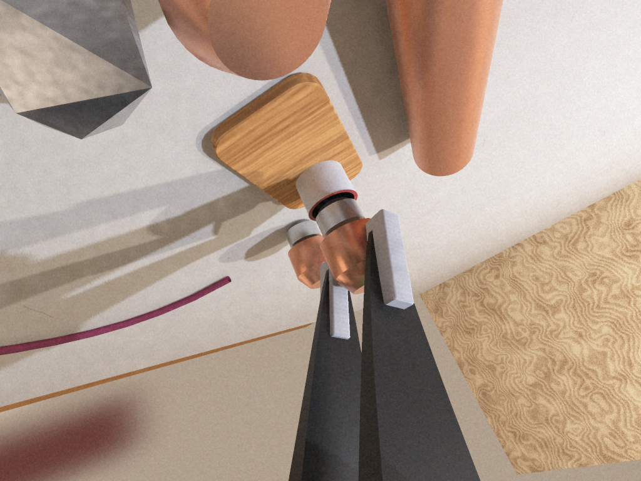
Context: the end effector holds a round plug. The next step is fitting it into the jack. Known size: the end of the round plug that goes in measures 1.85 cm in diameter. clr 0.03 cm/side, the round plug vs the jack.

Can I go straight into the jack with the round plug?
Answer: Yes. It's lined up and straight, so guide it straight in.
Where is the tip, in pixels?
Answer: [333, 206]
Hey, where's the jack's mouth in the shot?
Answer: [333, 206]
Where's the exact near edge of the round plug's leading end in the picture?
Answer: [330, 200]
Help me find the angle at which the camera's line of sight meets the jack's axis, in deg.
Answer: 65 degrees
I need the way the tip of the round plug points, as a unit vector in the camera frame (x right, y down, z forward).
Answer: [-0.39, -0.85, 0.35]
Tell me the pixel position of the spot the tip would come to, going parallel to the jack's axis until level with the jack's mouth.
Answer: [333, 206]
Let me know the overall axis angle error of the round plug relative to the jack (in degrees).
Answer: 0 degrees
